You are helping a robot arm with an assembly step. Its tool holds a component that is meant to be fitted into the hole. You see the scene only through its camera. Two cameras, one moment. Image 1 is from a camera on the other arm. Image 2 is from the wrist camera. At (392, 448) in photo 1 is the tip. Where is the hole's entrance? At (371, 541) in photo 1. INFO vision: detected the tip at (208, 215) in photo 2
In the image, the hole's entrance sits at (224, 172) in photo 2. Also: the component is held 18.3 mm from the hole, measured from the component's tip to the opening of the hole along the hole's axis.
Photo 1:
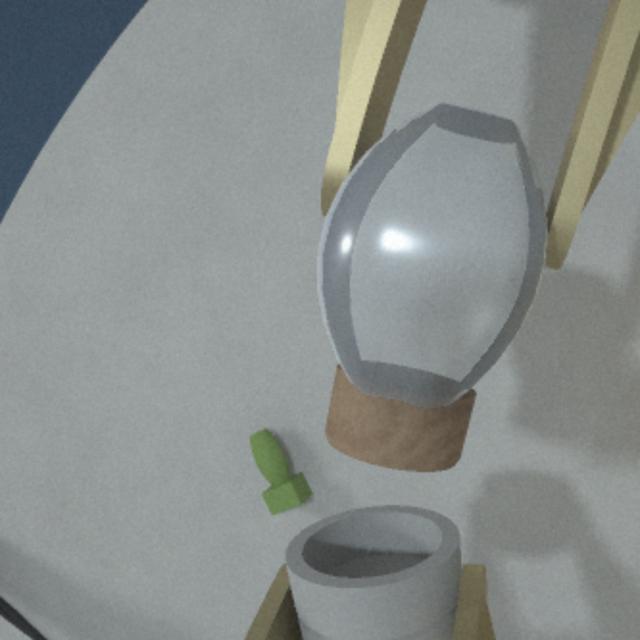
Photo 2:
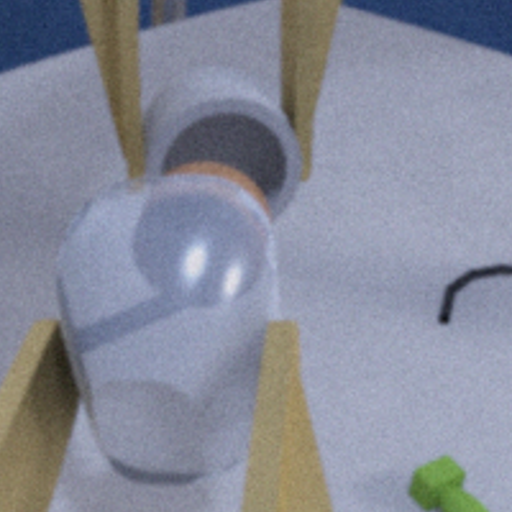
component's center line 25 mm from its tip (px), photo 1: (423, 309)
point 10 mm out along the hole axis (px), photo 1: (365, 493)
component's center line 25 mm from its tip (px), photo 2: (186, 293)
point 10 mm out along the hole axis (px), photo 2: (231, 192)
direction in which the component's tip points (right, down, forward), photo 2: [-0.02, -0.62, 0.79]
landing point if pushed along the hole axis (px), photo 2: (198, 176)
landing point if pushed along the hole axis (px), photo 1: (401, 540)
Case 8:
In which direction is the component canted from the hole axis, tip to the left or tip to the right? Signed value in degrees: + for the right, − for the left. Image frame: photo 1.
-17
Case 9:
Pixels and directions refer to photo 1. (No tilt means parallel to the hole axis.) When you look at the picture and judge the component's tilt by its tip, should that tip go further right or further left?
The tip should go further right.
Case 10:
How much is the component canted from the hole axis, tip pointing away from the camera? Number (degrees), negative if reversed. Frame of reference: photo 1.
-1
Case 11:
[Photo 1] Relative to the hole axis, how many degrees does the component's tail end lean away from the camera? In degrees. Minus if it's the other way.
1
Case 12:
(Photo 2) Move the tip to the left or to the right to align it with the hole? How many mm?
5.7 mm right
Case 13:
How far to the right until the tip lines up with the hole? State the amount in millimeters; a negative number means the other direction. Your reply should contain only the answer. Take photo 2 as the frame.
5.7
